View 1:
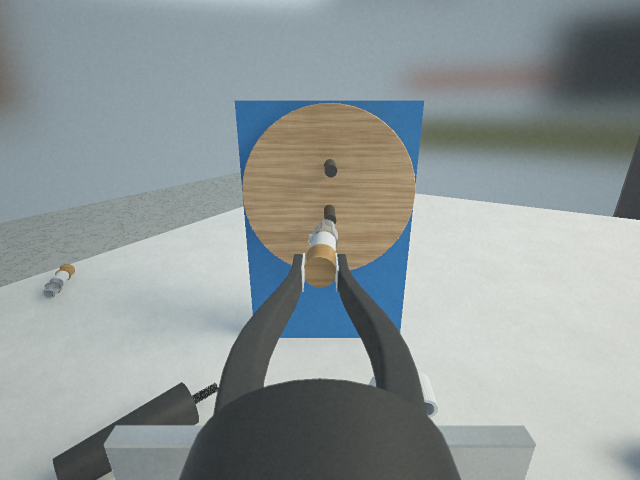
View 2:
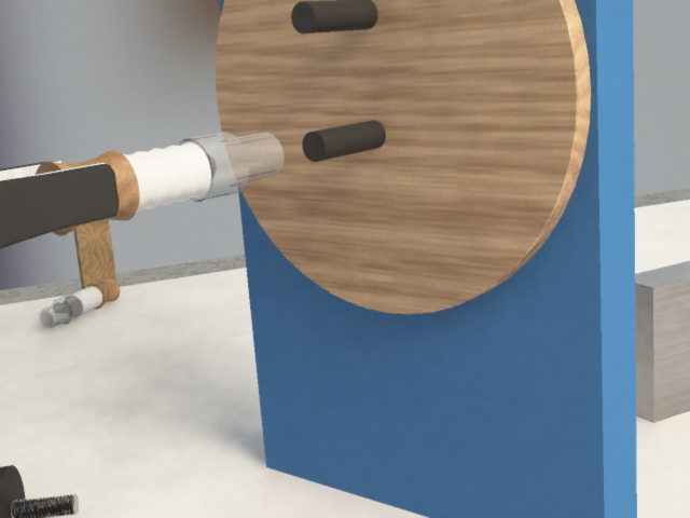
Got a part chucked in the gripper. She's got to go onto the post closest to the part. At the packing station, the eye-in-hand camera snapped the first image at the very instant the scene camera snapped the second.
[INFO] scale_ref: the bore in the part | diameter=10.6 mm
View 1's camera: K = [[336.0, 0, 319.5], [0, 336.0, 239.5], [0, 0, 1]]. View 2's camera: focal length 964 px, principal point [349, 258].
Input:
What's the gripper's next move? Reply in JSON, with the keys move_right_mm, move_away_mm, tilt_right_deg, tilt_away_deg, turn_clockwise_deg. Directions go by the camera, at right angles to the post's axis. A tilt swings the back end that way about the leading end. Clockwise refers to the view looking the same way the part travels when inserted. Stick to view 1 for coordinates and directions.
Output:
{"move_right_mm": 3.7, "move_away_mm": 0.0, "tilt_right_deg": 4, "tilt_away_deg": 0, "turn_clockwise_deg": 0}
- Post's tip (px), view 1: [330, 220]
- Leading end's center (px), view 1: [326, 227]
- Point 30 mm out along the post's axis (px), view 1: [331, 233]
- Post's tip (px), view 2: [313, 146]
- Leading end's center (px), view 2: [269, 154]
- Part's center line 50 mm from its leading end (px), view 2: [134, 182]
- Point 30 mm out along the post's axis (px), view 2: [246, 160]
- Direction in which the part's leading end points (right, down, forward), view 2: [0.68, -0.23, 0.70]
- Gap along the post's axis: 16.6 mm
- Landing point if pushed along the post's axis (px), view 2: [305, 147]
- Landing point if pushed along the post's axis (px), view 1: [325, 221]
